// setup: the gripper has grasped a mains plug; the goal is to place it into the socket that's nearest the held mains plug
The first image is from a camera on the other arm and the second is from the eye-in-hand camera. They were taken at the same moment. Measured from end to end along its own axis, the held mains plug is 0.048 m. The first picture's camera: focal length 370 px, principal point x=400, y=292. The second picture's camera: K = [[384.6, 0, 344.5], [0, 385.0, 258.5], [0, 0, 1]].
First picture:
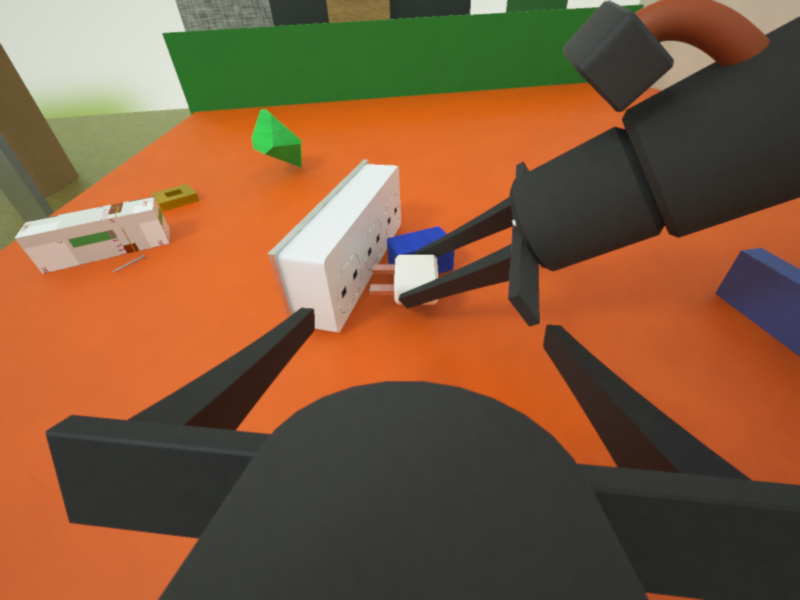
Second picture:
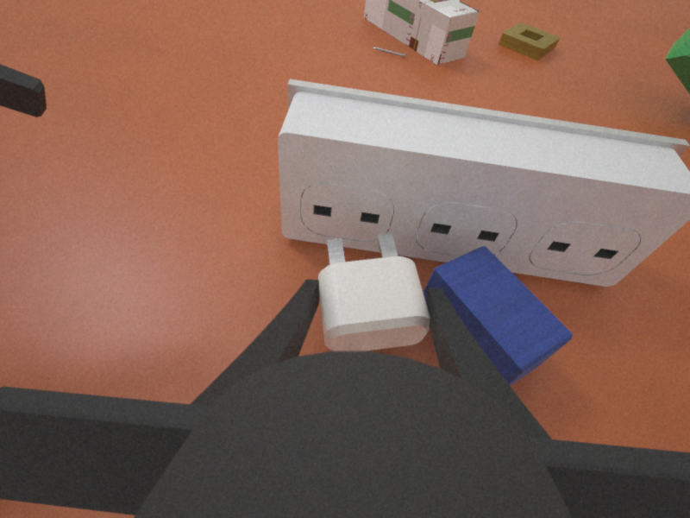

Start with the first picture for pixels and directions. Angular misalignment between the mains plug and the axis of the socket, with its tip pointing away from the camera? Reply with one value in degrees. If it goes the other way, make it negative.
-12
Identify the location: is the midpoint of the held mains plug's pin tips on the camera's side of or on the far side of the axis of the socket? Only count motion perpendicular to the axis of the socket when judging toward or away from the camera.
Far side
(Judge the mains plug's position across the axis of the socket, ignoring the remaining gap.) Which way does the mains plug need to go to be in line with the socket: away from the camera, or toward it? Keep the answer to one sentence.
It needs to go toward the camera.
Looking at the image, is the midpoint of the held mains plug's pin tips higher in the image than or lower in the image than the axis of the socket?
Higher
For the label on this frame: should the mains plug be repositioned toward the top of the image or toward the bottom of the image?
Bottom
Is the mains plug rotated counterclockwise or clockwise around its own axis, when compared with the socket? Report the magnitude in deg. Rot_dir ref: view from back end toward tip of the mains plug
Counterclockwise, 7°
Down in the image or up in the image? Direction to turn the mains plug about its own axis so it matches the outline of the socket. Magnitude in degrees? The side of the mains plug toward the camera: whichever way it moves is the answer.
Up, 7°
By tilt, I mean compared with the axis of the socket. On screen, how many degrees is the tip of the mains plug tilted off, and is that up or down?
7°, down
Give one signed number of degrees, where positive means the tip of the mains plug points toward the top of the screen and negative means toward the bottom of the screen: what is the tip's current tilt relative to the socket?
-7
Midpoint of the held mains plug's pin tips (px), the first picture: x=371, y=279
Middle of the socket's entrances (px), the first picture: x=349, y=283
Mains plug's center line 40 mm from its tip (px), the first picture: x=426, y=279
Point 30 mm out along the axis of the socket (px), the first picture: x=389, y=288
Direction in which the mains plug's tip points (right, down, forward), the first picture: [-1.00, 0.00, 0.04]
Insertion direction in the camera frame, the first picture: [-0.96, -0.13, 0.23]
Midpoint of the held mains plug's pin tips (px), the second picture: x=359, y=238
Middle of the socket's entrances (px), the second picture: x=346, y=214
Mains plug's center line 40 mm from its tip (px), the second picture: x=374, y=320
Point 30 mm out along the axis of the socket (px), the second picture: x=337, y=265
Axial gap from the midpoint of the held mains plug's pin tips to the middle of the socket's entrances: 14 mm
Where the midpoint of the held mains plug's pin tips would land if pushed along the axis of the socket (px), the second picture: x=362, y=216
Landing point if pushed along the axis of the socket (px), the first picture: x=353, y=277
